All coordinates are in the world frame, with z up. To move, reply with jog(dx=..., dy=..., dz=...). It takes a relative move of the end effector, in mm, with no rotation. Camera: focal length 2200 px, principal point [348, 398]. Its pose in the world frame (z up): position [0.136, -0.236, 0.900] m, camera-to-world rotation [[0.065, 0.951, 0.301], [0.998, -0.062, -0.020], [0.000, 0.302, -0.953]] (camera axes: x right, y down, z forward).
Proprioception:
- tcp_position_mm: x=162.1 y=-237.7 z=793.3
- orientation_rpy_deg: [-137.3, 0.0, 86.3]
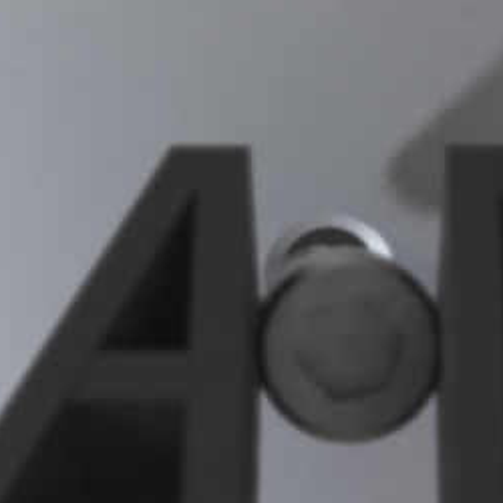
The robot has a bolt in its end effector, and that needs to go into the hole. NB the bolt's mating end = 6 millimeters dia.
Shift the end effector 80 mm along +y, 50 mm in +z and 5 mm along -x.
jog(dx=-5.0, dy=80.0, dz=50.0)
